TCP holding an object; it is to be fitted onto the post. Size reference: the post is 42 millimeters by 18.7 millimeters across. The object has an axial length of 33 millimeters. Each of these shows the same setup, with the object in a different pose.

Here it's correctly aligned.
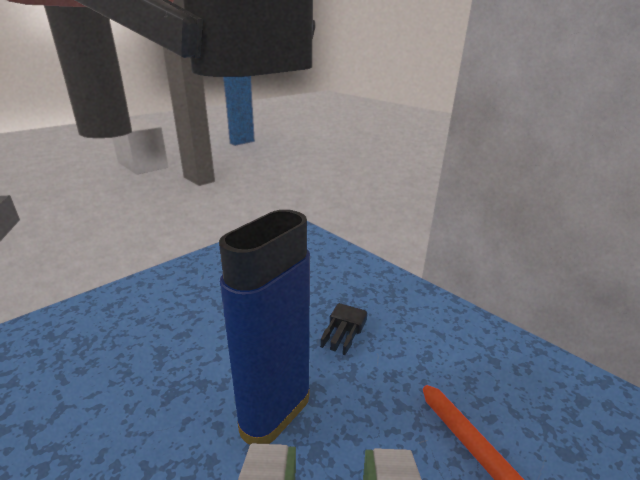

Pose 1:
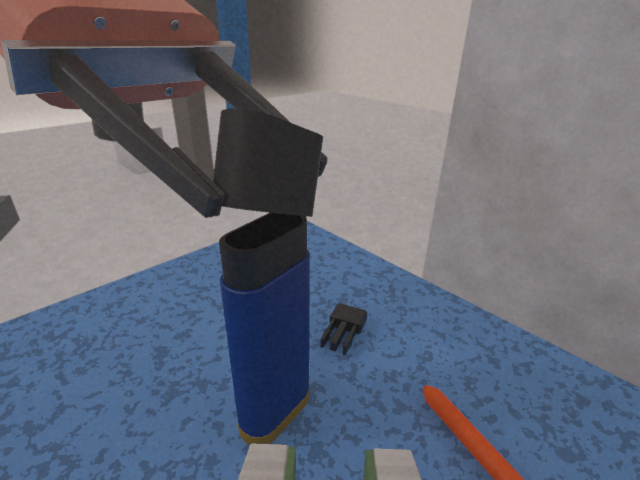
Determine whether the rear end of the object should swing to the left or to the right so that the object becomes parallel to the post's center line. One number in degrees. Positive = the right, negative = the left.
-10

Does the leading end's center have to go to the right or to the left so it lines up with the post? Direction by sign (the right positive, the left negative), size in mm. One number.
0
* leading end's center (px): [265, 210]
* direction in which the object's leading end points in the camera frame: [-0.14, 0.99, 0.08]

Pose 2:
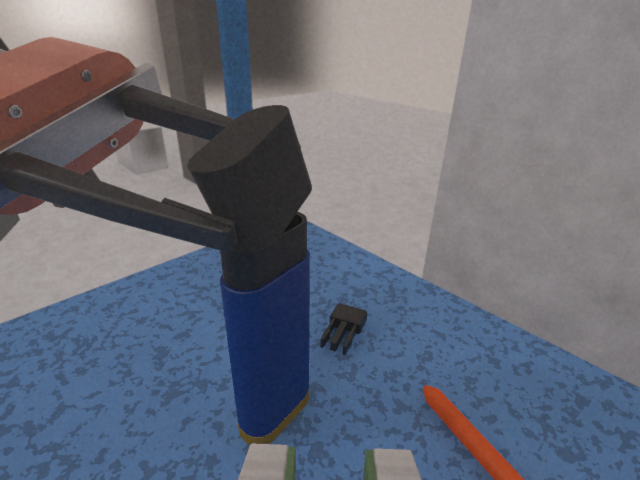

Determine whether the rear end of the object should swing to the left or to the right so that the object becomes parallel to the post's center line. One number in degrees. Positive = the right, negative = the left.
16

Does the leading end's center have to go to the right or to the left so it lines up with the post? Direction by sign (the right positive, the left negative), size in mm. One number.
-3
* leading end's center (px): [272, 212]
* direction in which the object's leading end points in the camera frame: [0.24, 0.74, 0.62]

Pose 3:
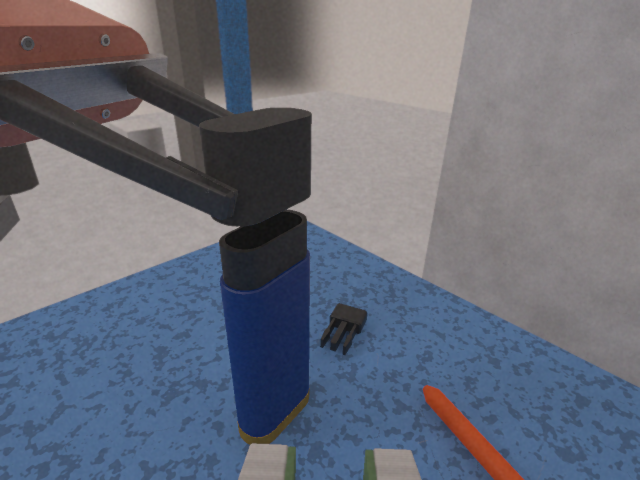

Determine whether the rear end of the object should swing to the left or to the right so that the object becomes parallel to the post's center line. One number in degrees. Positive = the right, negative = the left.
0

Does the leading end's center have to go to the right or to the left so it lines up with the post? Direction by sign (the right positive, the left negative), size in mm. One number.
0
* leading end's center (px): [263, 203]
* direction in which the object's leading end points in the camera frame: [-0.02, 0.87, 0.49]

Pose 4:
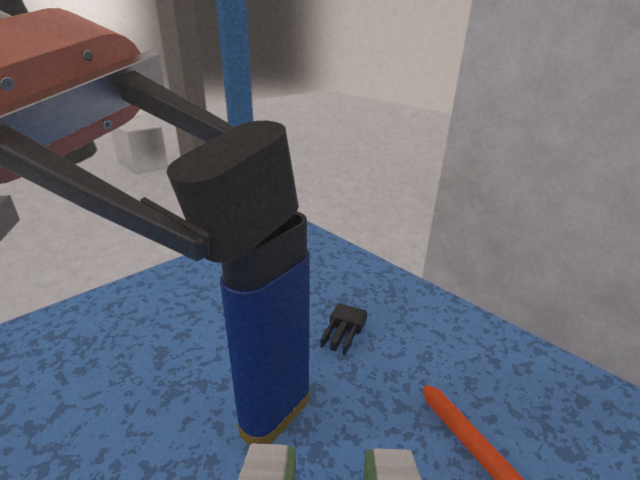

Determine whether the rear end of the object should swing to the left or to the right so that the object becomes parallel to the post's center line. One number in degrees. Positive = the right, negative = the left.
9

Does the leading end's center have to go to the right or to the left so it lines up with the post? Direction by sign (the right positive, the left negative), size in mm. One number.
6
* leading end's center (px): [250, 225]
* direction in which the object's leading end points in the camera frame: [0.10, 0.76, 0.64]
